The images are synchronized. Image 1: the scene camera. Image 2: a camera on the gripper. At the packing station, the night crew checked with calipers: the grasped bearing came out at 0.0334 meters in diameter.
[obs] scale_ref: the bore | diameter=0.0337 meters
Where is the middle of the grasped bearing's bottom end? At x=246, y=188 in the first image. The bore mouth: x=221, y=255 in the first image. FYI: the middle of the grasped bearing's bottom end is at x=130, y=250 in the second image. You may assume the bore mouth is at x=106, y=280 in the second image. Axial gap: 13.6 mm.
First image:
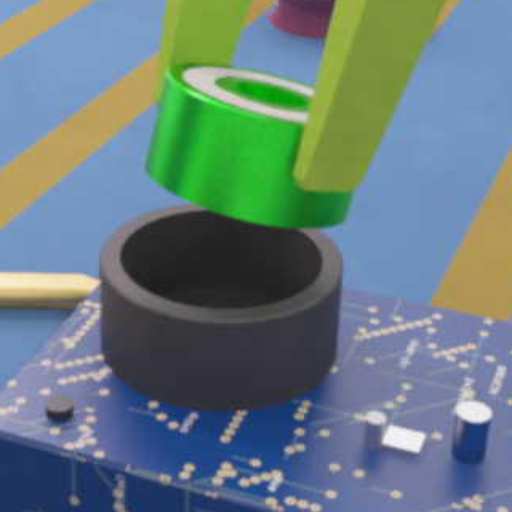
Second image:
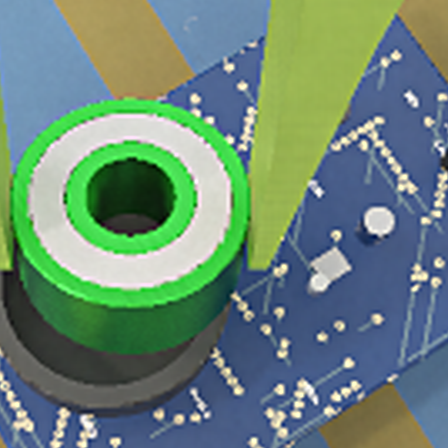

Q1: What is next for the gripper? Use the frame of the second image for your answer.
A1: Swing the grasped bearing's top 15 degrees down in the image, pivoting on its bottom. Shift the grasped bearing 3.8 mm left and 1.7 mm down in the image. Then guide it straight in.
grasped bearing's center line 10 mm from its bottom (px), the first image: x=261, y=129
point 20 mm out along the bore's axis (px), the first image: x=224, y=146
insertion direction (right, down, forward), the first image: [-0.01, 0.90, 0.43]
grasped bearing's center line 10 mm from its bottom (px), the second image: x=130, y=217
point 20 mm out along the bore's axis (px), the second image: x=103, y=251
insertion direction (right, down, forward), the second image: [0.00, 0.25, 0.97]
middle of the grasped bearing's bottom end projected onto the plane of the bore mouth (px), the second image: x=130, y=270
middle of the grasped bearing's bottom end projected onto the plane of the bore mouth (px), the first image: x=243, y=262
